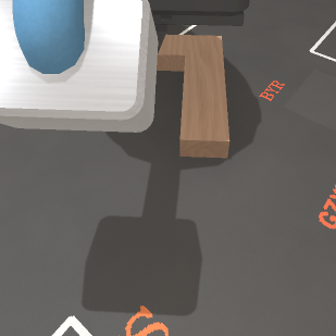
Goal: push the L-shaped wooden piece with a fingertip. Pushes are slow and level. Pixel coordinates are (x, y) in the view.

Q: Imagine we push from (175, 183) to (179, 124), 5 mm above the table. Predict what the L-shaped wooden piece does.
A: It slides along with almost no turn.
